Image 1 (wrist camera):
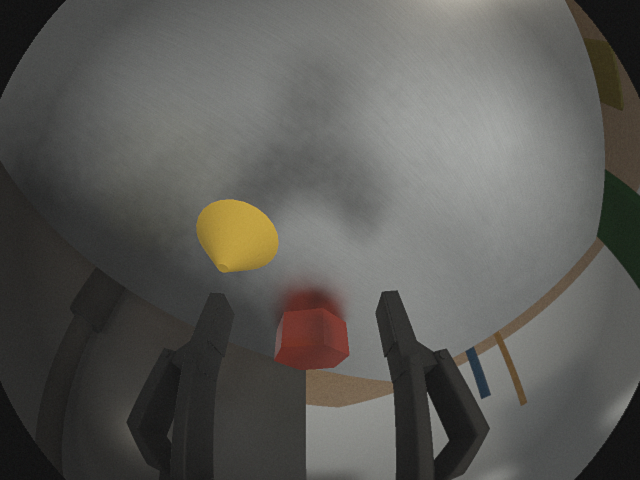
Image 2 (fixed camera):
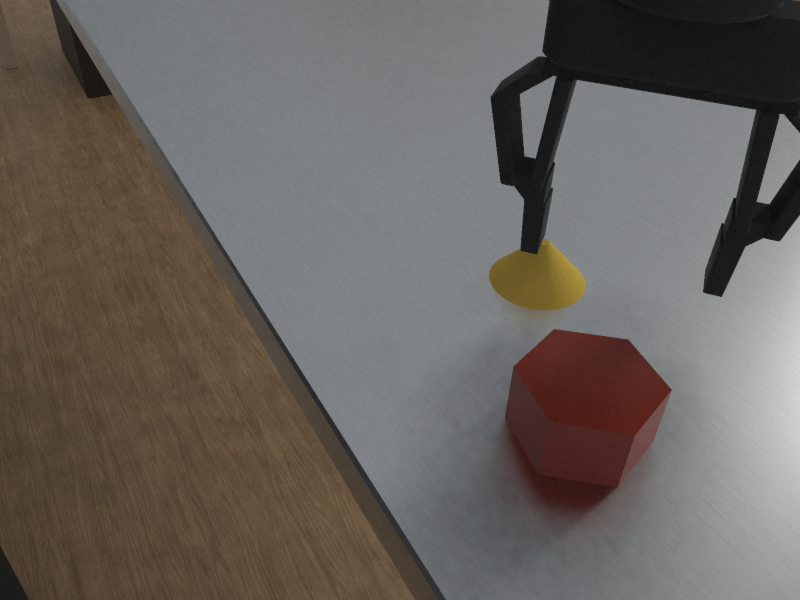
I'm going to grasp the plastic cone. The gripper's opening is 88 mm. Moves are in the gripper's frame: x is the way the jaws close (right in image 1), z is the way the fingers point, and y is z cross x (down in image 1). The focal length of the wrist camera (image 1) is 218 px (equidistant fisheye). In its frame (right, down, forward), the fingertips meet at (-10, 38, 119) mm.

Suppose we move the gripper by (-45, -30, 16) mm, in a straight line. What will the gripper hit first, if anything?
Nothing

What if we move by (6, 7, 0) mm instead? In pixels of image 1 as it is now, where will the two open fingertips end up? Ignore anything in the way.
(242, 311) and (386, 308)

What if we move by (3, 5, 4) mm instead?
(238, 303) and (380, 301)

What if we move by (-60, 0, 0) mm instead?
(156, 297) and (274, 306)
